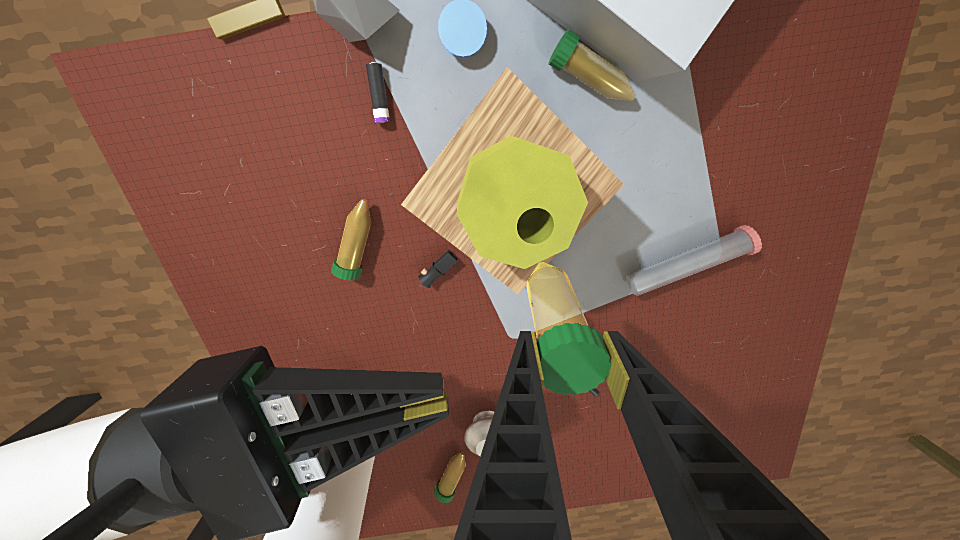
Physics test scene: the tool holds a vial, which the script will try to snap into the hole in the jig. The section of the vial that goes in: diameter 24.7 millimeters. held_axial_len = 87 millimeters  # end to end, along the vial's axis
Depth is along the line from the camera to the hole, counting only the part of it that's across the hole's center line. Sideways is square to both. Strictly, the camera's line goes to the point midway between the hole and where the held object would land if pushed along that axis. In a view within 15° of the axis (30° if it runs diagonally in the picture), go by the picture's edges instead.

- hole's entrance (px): [535, 226]
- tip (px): [542, 266]
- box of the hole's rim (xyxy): [516, 207, 553, 243]
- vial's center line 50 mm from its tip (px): [557, 314]
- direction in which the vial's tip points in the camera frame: [0.00, -0.49, 0.87]
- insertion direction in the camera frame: [-0.05, -0.38, 0.92]
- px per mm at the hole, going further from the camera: 1.4
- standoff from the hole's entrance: 30 mm
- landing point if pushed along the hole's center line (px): [533, 250]
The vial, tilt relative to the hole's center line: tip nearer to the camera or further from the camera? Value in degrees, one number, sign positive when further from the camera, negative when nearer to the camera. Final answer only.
-5
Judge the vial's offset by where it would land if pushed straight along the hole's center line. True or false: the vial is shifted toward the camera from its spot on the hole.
False
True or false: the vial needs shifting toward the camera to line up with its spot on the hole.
True
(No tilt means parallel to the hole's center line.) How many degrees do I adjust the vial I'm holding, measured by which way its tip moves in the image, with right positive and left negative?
-6°
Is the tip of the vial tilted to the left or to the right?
The tip is tilted to the right.
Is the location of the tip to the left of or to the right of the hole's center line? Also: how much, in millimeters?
left, 10 mm
